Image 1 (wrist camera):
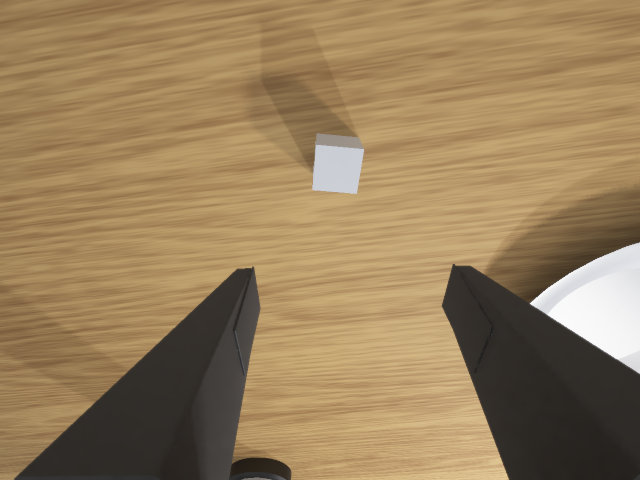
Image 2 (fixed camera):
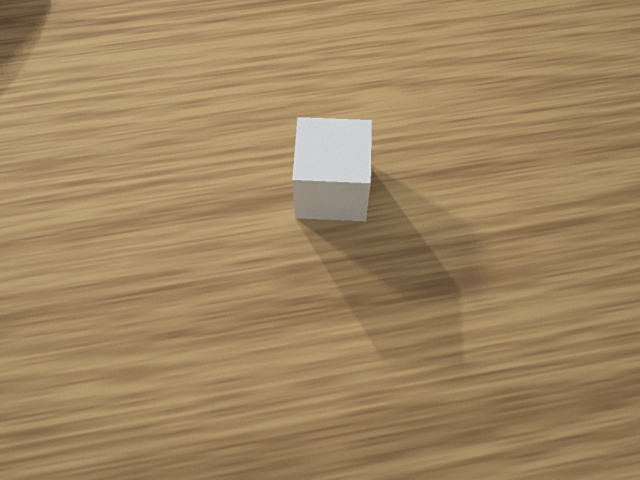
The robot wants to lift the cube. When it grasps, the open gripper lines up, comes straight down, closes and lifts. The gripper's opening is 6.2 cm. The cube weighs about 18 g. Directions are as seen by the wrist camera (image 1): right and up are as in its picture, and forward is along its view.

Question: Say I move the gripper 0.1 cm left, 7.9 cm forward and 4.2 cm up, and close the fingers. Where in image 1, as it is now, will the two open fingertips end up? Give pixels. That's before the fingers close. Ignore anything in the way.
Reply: (283, 195) and (390, 193)

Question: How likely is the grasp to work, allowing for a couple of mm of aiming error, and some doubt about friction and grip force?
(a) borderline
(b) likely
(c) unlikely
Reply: c

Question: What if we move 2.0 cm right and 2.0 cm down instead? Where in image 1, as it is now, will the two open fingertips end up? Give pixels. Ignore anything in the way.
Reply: (318, 349) and (507, 347)

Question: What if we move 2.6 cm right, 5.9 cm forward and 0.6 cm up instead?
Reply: (330, 258) and (449, 256)

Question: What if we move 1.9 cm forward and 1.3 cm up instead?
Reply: (267, 247) and (426, 245)

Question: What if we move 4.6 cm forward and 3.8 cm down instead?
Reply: (277, 352) and (407, 351)

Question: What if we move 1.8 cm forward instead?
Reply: (266, 281) and (427, 279)

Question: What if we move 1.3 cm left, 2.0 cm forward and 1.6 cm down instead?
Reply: (233, 322) and (392, 320)

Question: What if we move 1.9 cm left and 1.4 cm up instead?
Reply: (198, 246) and (387, 244)

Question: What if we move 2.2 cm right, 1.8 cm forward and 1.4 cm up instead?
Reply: (323, 243) and (484, 241)
